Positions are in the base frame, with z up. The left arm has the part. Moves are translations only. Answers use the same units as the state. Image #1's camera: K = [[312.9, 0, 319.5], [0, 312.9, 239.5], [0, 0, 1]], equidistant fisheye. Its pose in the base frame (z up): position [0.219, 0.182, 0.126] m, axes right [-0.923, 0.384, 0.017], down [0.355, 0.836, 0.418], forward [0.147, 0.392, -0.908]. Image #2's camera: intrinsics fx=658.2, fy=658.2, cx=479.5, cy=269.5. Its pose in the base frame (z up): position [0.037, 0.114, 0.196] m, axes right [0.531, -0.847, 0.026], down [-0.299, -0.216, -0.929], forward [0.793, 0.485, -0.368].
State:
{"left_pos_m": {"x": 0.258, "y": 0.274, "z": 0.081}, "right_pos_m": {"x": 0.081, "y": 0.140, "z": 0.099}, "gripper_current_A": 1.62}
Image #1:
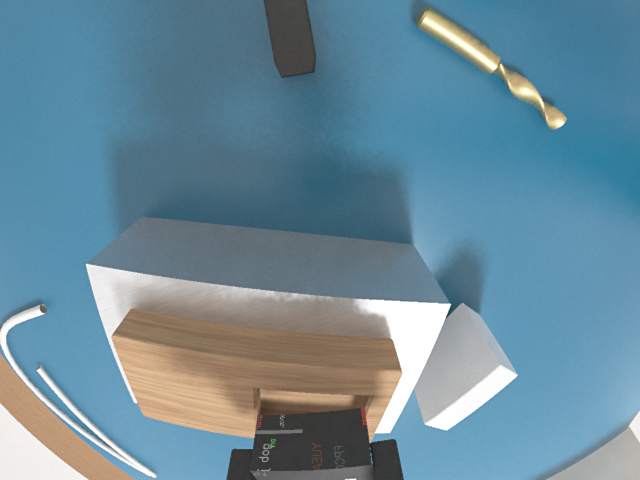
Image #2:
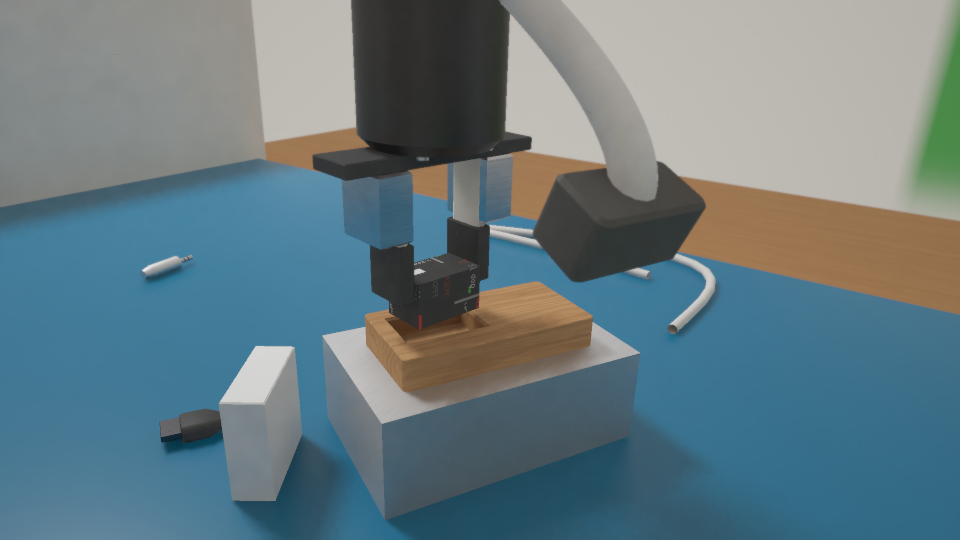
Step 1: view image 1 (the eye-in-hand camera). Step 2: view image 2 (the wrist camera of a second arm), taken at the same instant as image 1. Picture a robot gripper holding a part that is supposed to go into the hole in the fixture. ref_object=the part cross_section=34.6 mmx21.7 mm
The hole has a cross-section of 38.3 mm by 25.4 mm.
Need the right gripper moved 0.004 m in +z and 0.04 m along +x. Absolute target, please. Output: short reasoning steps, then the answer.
Now at {"x": 0.081, "y": 0.140, "z": 0.099}
Move by {"x": 0.040, "y": 0.000, "z": 0.004}
x: 0.081 + 0.040 = 0.121
y: 0.140 + 0.000 = 0.140
z: 0.099 + 0.004 = 0.103
Final answer: {"x": 0.121, "y": 0.140, "z": 0.103}
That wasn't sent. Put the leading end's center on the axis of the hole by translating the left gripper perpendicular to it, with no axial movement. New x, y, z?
{"x": 0.260, "y": 0.274, "z": 0.081}
